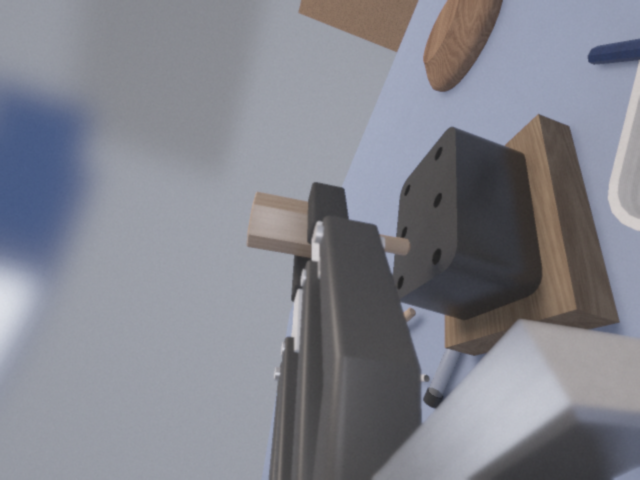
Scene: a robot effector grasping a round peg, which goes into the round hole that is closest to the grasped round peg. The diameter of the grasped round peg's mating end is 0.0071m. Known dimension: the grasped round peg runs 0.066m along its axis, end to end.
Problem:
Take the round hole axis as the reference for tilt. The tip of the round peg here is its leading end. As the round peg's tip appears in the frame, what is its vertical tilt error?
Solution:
Tip tilted up
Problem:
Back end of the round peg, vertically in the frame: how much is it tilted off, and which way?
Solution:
7°, down
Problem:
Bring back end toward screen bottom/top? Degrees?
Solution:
Toward screen top, 7°
